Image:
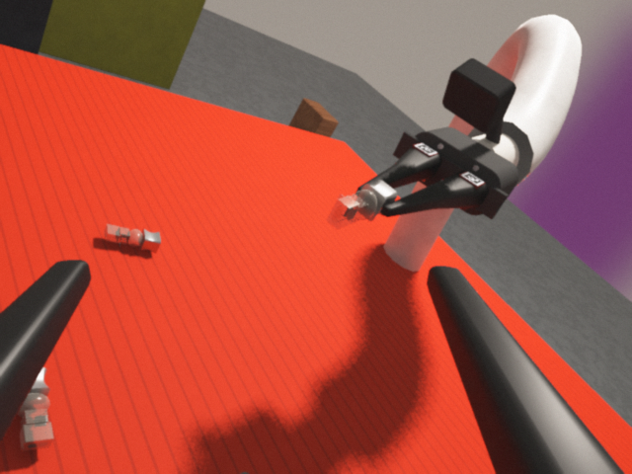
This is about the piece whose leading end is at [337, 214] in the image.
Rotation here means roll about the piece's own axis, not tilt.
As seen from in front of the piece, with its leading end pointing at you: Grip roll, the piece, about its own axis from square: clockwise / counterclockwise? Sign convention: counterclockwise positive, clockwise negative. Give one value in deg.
-4.1
